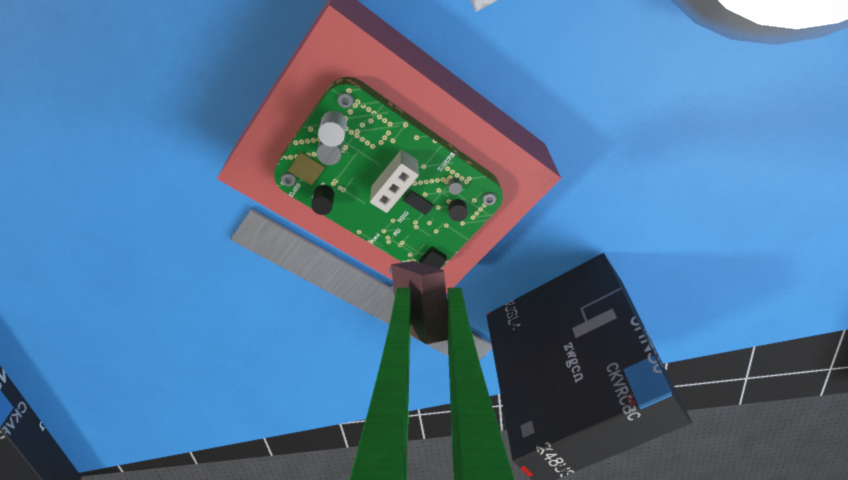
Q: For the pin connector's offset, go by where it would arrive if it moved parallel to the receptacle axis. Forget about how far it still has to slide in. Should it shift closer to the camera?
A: Yes

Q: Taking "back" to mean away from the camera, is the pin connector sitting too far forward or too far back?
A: too far back

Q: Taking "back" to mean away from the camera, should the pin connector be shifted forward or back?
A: forward

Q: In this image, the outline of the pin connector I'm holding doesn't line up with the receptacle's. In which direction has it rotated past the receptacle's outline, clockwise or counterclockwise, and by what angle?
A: Counterclockwise, 37.5°.

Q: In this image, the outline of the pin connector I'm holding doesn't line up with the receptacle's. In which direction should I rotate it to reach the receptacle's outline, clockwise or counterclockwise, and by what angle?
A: Clockwise, 37.5°.

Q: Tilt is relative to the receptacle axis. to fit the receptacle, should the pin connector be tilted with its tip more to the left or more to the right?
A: right

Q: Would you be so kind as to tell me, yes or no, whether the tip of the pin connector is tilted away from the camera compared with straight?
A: Yes

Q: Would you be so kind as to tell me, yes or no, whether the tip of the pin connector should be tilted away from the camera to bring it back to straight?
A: No
